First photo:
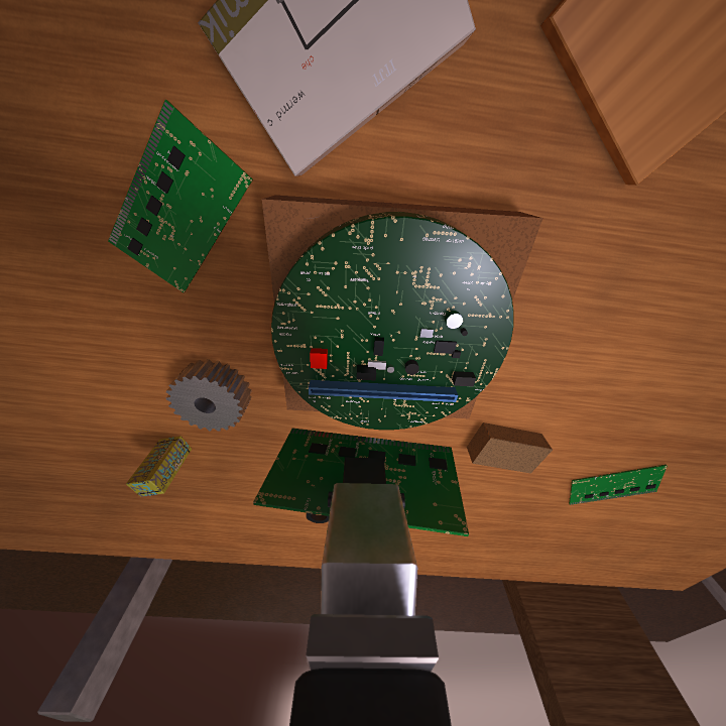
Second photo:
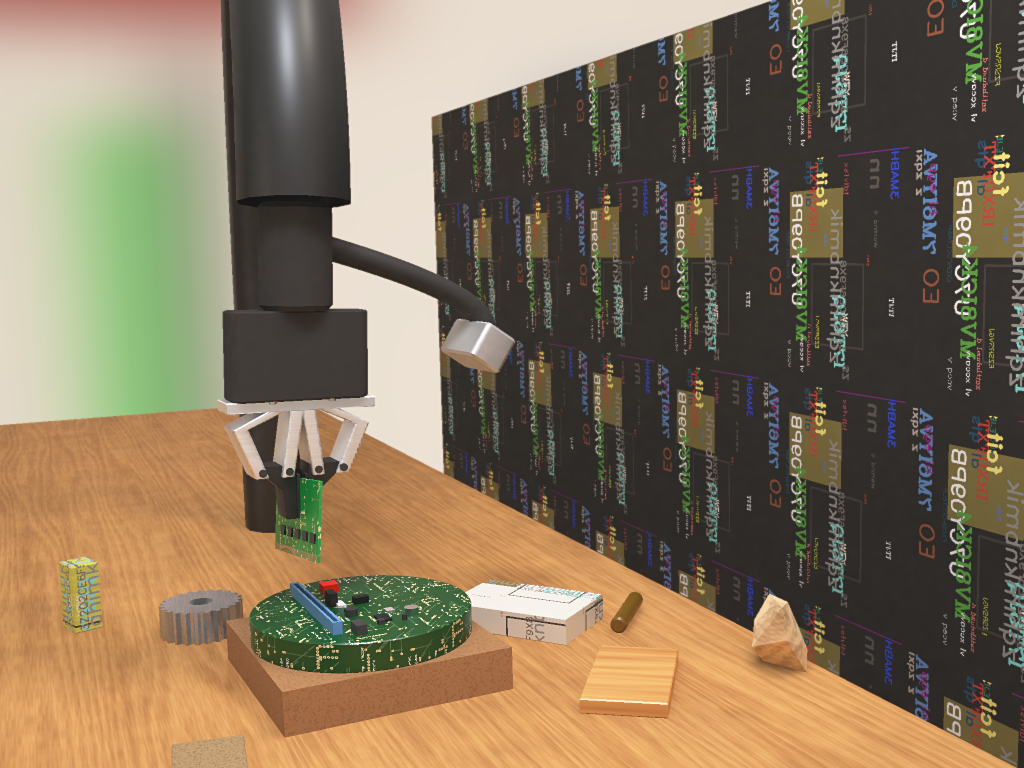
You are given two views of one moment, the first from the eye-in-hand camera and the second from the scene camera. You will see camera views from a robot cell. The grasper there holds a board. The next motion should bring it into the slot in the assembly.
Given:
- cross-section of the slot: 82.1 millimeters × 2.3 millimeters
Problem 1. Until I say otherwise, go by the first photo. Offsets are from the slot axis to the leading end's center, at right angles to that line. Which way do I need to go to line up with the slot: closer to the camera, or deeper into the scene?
Closer to the camera.
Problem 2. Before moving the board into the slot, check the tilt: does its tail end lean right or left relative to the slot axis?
left
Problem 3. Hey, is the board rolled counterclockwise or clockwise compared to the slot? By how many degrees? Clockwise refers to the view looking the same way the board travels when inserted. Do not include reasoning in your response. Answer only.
1° counterclockwise
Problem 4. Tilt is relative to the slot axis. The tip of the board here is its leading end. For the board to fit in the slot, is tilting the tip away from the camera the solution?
No
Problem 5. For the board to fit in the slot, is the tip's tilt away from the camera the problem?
Yes
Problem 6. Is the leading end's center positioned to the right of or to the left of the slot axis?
left
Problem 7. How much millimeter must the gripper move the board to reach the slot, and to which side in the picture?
8 mm to the right
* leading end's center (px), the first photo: (369, 438)
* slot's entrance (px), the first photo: (383, 394)
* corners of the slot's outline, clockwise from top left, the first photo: (313, 389), (452, 396), (451, 400), (313, 392)
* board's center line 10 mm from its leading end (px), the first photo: (367, 452)
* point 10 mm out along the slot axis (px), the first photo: (384, 406)
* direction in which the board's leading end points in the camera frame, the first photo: [0.13, -0.45, 0.88]
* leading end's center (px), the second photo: (296, 555)
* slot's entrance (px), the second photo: (314, 601)
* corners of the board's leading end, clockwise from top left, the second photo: (275, 548), (278, 548), (319, 562), (316, 562)
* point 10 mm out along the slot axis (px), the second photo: (313, 584)
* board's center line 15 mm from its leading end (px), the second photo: (297, 529)
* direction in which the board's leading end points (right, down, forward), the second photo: [-0.02, 1.00, -0.04]
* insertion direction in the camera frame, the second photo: [0.03, 0.99, 0.12]
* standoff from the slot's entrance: 26 mm
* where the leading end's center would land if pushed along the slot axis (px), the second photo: (298, 599)
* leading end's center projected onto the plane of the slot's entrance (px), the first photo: (369, 403)
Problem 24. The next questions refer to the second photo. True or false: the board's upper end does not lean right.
false
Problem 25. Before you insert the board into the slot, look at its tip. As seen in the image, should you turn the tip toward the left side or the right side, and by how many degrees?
The right side, 4 degrees
